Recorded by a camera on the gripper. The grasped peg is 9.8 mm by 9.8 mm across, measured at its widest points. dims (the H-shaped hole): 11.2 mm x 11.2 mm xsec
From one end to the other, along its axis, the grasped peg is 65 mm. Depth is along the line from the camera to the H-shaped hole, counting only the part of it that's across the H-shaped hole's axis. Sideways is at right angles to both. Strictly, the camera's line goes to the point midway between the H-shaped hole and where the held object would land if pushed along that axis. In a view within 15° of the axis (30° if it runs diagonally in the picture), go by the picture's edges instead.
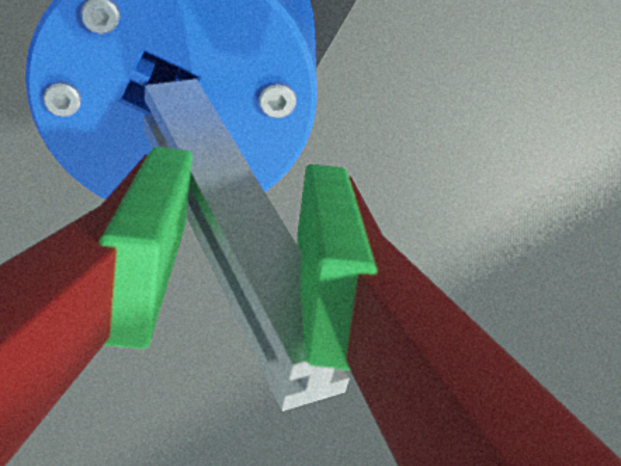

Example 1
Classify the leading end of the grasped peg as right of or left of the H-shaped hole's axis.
Right
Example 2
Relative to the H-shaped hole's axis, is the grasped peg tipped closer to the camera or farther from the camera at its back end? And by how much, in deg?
4° farther
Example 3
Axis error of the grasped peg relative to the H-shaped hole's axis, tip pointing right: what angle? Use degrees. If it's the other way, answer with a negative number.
-28
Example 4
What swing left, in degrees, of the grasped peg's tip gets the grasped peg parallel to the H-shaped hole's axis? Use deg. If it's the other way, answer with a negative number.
-28
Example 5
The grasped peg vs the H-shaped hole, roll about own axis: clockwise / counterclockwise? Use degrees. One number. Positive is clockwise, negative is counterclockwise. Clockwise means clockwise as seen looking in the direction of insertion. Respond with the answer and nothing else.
-21
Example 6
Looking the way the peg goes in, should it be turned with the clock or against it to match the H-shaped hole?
With it
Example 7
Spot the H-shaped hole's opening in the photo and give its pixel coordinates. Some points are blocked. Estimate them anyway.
(158, 88)
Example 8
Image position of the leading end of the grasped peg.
(169, 103)
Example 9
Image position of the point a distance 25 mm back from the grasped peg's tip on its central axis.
(216, 190)
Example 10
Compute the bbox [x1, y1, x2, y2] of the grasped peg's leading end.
[143, 79, 196, 127]
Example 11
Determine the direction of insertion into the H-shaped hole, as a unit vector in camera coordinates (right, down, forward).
[0.02, -0.44, 0.90]
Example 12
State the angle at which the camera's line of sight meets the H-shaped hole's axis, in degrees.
26
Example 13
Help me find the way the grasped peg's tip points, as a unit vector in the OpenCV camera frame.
[-0.41, -0.58, 0.70]
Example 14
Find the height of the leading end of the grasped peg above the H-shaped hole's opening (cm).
0.32
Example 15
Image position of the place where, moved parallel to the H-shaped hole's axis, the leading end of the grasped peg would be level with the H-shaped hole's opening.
(171, 96)
